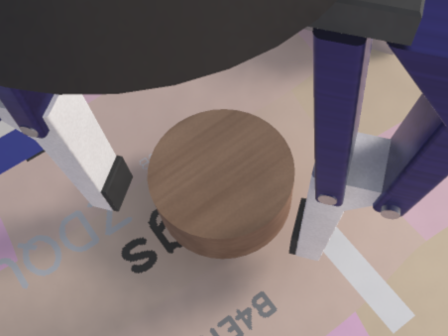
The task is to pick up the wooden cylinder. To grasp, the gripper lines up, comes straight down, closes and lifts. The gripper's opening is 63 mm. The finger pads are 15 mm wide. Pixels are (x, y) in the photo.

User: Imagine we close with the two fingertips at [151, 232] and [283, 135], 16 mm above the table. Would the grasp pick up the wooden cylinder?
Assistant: Yes.
